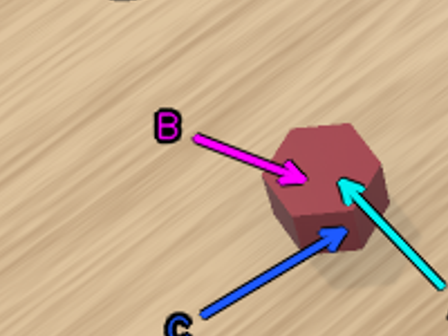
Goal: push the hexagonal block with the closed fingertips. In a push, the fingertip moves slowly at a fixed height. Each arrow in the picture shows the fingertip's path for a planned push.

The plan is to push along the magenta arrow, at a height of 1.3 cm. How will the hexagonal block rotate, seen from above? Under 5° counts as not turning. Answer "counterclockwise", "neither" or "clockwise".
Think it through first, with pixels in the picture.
The push goes from (197, 138) to (301, 179).
In the picture, it goes mostly right.
The center of mass is at (326, 189).
The push's line passes through the center of mass.
Pushing right, through the center of mass, slides it with almost no turn.
Answer: neither
